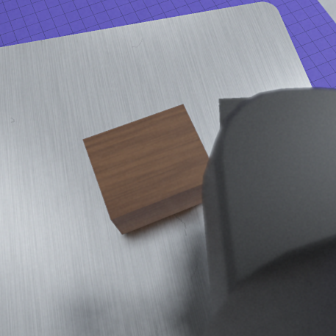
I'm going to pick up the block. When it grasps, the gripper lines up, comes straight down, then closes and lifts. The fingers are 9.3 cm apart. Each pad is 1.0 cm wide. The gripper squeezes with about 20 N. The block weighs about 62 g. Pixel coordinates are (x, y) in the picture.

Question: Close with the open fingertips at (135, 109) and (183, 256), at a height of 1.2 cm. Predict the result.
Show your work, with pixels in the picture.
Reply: Way in: clear.
The fingers overlap it by 3.2 cm from their tips.
Width at the pads: 4.3 cm
Once gripped, the pads press on it about 5° from head-on.
Weight: about 62 g
Center of mass: (151, 172), 0.4 cm horizontally from the middle of where it's gripped
The pads can hold that.
Answer: It's held firmly, and lifts cleanly.
